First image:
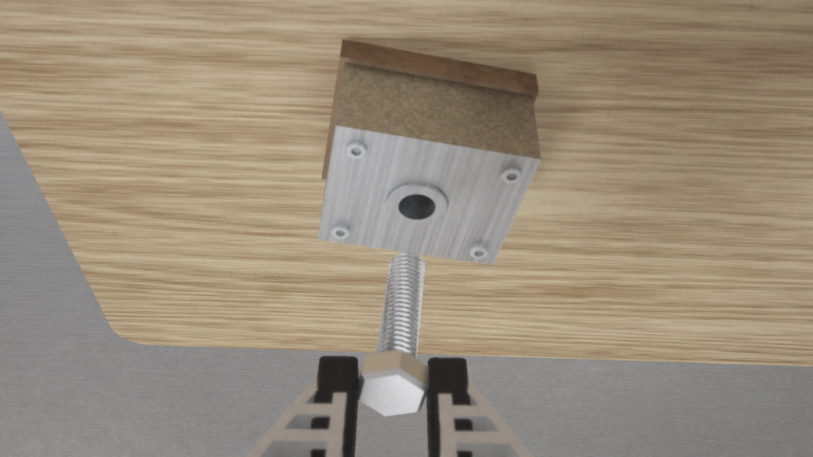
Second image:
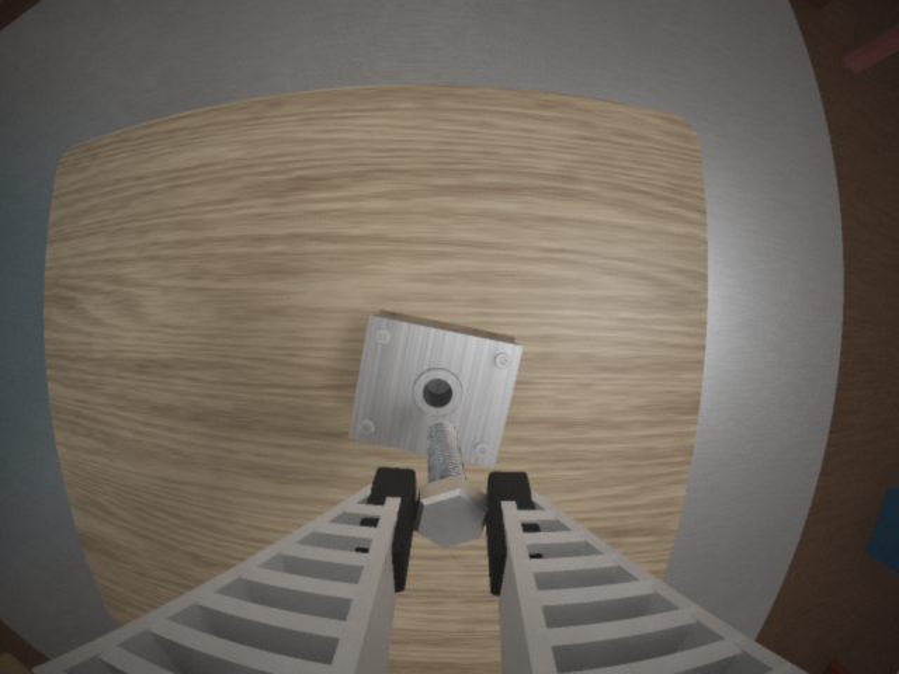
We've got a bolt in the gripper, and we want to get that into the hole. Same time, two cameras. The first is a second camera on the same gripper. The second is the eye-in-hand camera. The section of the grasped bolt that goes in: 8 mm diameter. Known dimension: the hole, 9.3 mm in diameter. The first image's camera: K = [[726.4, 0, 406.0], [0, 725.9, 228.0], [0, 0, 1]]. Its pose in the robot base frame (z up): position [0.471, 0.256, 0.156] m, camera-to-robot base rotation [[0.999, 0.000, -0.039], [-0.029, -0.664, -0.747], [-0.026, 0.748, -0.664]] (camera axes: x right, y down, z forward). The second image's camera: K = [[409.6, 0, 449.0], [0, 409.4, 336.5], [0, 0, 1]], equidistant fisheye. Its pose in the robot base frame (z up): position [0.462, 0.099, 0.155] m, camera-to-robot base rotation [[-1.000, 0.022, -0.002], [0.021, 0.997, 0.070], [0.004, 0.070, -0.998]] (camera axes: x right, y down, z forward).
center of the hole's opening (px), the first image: (416, 207)
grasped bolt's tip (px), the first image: (407, 264)
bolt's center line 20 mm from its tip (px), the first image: (399, 331)
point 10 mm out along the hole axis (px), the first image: (416, 237)
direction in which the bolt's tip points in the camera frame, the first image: [0.08, -0.63, 0.77]
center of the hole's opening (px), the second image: (437, 393)
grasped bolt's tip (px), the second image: (442, 433)
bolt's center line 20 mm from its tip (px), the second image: (446, 475)
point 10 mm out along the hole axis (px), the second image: (436, 400)
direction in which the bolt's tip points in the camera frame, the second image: [-0.06, -0.23, 0.97]
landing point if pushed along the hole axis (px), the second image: (443, 411)
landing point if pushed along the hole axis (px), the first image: (409, 191)

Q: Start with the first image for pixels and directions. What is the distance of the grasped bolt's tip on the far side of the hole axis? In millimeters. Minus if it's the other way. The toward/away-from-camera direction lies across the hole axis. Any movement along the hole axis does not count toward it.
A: -5.7

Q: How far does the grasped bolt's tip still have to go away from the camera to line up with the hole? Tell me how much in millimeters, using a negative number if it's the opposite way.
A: +5.7

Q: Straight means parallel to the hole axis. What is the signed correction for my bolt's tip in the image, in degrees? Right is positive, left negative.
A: -3°

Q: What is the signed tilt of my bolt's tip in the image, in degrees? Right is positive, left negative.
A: 3°

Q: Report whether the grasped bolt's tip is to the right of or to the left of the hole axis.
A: left

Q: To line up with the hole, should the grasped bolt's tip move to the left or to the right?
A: right

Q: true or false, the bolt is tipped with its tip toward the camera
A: false

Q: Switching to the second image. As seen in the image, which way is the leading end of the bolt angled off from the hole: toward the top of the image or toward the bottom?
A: top

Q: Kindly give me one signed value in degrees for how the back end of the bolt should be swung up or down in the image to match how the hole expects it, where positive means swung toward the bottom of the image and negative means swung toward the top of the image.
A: -9°
